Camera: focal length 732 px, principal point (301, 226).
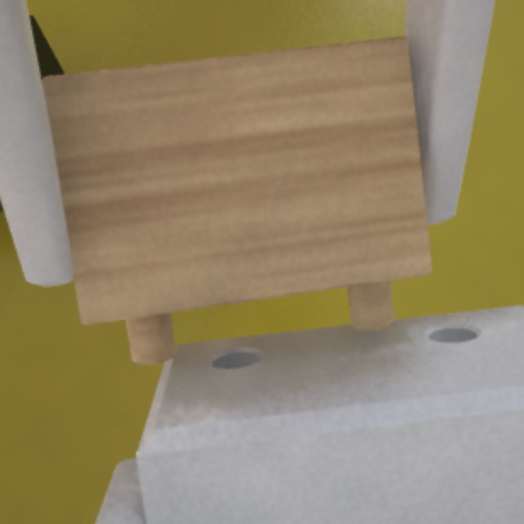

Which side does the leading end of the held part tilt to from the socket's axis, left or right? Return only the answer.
Right
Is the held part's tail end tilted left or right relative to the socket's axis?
Left
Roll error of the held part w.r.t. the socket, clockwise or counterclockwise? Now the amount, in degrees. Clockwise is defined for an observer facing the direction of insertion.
Counterclockwise, 2.9°
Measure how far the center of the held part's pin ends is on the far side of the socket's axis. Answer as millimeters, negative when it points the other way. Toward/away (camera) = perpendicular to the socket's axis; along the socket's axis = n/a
-0.5
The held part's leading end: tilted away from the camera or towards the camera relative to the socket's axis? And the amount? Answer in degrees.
Towards, 4.6°
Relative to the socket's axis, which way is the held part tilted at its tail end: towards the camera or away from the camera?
Away
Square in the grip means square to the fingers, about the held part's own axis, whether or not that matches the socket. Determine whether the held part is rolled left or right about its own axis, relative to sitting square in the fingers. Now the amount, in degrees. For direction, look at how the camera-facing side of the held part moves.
Left, 8.2°
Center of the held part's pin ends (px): (265, 342)
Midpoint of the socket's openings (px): (345, 345)
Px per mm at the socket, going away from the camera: 2.3
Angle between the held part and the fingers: 24.2°
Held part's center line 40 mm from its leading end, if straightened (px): (236, 77)
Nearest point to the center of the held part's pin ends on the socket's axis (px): (344, 333)
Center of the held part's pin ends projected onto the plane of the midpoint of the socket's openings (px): (266, 354)
